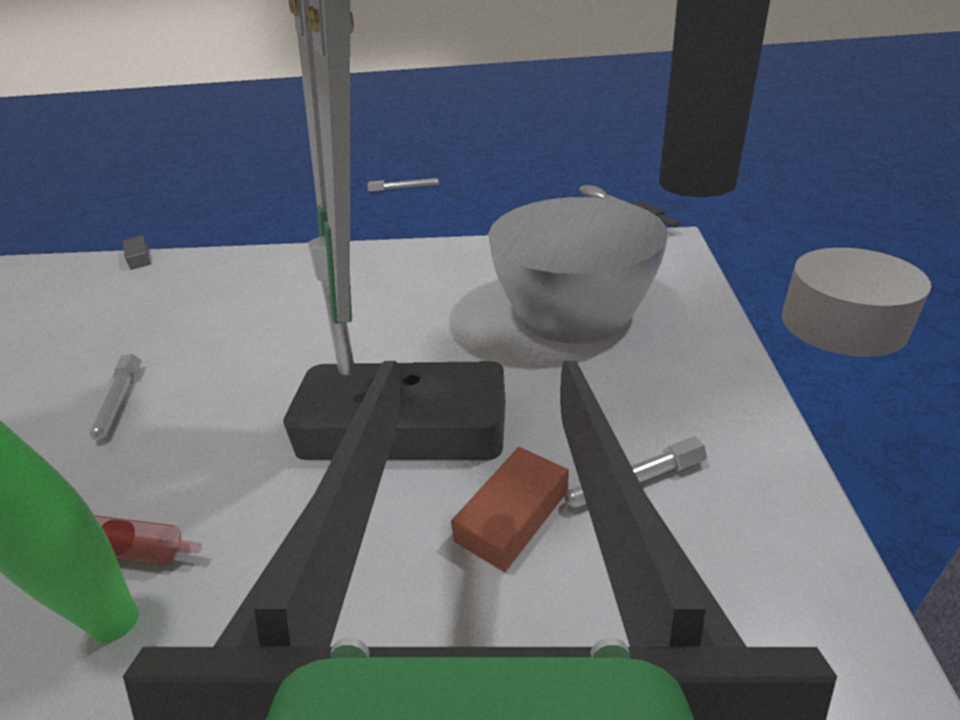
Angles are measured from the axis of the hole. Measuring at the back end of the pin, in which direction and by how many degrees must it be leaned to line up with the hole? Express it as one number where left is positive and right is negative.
+3°
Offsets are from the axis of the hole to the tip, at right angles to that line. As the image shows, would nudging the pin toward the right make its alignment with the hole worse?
No
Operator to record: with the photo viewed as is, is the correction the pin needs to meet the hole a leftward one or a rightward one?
Rightward
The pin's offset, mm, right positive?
-27 mm
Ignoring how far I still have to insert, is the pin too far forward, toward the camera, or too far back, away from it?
It's too far forward.
